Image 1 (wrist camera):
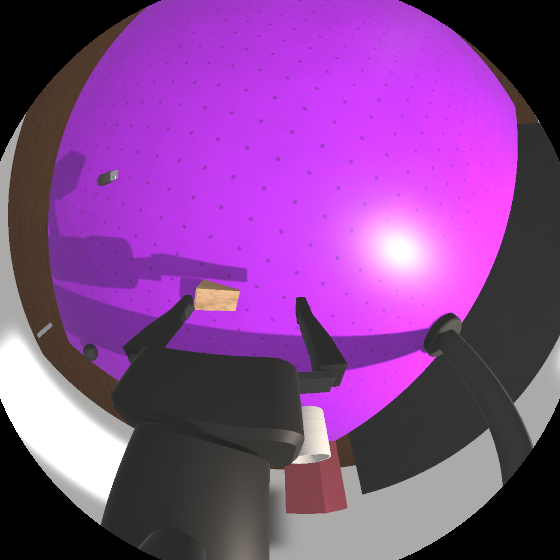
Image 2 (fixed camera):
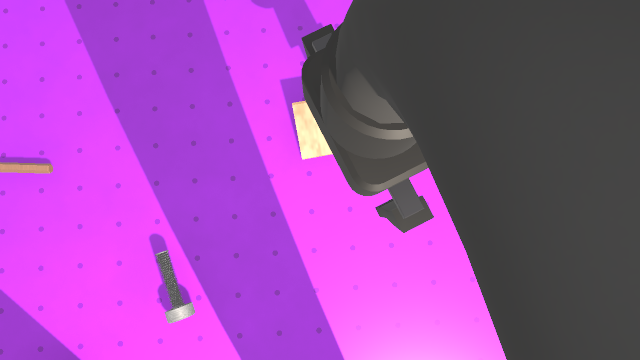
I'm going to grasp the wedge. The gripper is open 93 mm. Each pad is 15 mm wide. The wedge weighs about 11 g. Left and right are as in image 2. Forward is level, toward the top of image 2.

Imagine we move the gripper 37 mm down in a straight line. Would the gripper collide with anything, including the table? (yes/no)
yes
